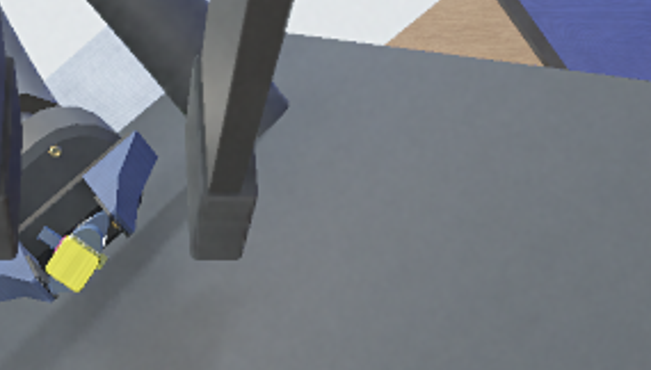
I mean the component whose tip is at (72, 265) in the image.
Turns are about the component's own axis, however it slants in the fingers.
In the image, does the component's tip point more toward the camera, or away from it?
toward

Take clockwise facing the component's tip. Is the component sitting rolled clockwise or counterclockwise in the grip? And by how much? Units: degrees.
counterclockwise, 15 degrees

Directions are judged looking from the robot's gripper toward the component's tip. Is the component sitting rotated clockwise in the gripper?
yes
